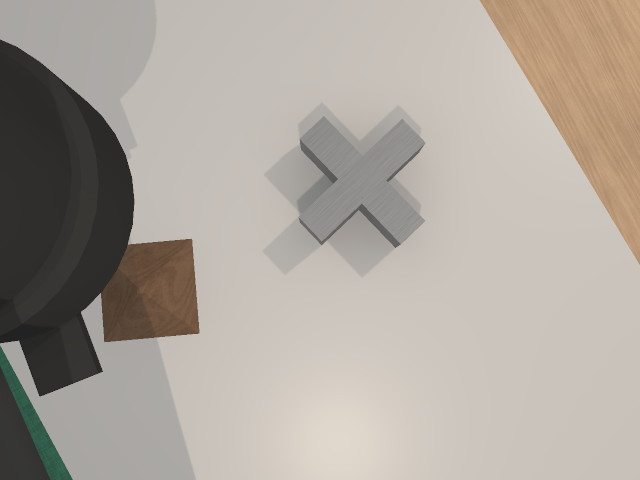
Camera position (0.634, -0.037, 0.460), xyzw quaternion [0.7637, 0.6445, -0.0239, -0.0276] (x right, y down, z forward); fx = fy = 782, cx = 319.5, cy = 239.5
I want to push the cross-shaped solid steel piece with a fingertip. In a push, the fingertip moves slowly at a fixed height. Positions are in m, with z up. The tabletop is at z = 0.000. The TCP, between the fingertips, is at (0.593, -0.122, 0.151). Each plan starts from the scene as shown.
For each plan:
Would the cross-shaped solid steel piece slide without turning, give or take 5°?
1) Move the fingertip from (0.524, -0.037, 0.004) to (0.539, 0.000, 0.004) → No.
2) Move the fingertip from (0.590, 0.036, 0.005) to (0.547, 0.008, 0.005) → No.
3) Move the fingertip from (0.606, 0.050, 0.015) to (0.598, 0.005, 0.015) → No.
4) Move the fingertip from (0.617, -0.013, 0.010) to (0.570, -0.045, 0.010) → No.
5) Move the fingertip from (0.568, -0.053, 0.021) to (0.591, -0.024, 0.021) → No.
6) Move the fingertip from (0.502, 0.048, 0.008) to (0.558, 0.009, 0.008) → No.
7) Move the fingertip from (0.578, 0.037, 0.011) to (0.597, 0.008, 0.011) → No.
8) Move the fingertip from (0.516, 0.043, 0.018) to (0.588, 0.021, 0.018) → No.
